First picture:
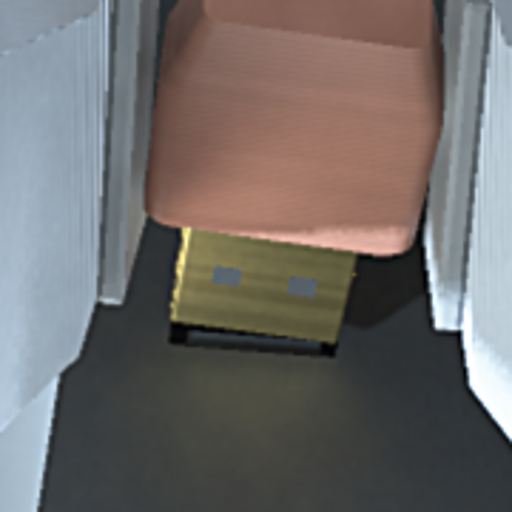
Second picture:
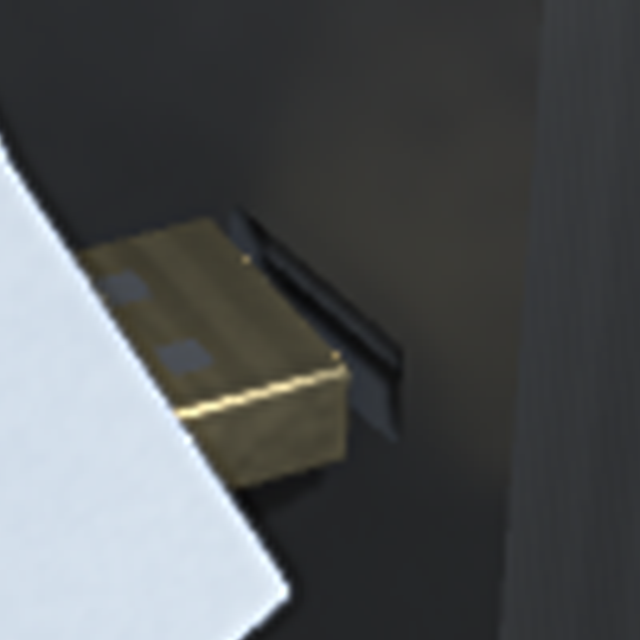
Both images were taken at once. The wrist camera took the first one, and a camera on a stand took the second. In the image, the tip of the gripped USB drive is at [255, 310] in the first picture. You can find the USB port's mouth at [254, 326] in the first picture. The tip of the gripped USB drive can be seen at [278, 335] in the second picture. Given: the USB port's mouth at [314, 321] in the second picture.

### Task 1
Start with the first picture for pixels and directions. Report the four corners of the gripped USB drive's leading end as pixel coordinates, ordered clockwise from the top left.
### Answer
[175, 275], [339, 298], [337, 345], [170, 322]
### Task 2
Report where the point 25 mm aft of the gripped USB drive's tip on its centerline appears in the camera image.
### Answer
[306, 58]
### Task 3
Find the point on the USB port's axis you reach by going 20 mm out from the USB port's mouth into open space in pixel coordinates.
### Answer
[267, 130]
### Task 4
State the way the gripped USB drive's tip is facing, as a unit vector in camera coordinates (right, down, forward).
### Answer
[-0.11, 0.71, 0.69]
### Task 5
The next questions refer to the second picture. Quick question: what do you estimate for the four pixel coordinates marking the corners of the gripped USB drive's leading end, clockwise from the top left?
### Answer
[210, 213], [353, 366], [348, 460], [206, 305]
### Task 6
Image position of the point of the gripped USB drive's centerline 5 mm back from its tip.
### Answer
[167, 365]
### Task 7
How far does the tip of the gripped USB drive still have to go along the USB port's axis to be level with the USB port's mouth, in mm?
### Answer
1.7 mm
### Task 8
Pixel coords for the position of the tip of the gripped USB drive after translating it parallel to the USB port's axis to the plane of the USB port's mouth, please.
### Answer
[313, 323]
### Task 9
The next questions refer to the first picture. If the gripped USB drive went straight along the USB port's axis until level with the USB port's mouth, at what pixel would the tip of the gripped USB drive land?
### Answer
[254, 325]
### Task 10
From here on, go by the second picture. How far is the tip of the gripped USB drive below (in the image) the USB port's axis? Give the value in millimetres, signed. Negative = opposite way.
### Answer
0.1
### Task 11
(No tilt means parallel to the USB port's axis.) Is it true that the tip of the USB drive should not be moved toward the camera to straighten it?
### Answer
Yes
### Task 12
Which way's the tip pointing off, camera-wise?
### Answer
Toward the camera.
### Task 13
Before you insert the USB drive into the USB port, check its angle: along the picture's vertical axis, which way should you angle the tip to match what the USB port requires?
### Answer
Up
